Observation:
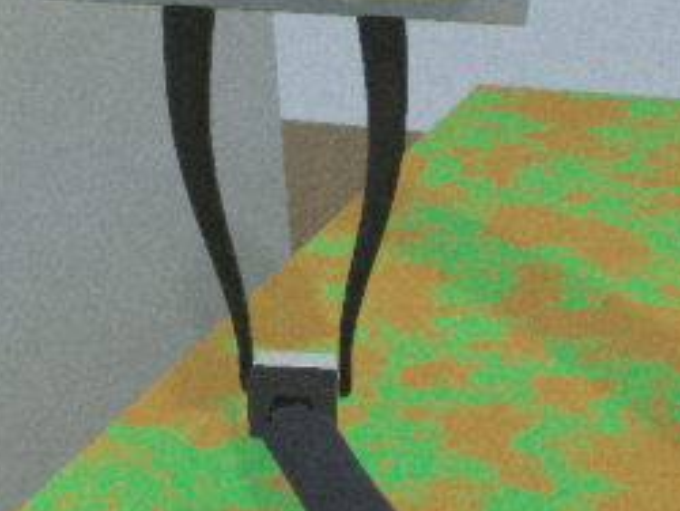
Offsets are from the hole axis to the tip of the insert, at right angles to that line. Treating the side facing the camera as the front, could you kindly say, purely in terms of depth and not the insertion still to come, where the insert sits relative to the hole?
In front of it
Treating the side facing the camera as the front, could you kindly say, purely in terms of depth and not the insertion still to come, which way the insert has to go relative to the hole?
Toward the back
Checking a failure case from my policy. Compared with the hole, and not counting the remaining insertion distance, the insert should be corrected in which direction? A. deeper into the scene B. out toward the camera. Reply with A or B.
A
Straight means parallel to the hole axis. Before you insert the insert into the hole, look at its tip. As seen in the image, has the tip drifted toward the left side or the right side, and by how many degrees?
The left side, 21 degrees
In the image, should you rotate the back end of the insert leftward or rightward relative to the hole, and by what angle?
Leftward, 21°
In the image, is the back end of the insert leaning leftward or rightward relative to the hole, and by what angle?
Rightward, 21°
